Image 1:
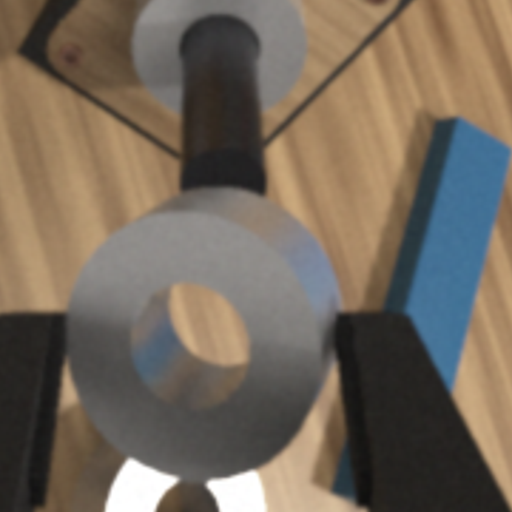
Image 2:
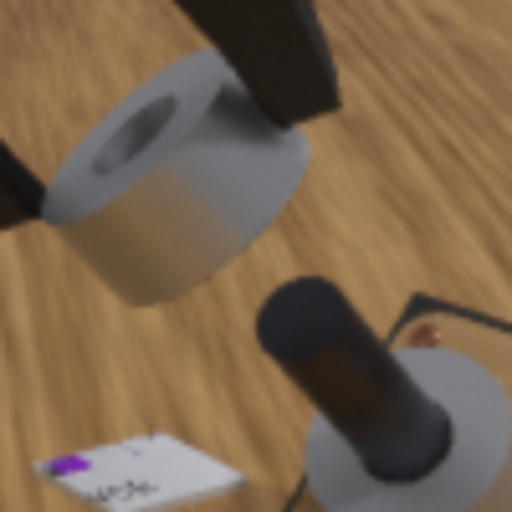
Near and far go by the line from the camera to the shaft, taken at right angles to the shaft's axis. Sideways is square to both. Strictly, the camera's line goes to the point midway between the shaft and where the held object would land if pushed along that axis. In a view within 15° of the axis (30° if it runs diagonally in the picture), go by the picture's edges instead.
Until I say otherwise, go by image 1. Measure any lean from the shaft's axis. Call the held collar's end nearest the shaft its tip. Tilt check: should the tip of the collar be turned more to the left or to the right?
left
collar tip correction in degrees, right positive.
-15
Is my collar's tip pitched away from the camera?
Yes.
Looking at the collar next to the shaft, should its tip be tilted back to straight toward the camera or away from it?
Its tip should be tilted back toward the camera.
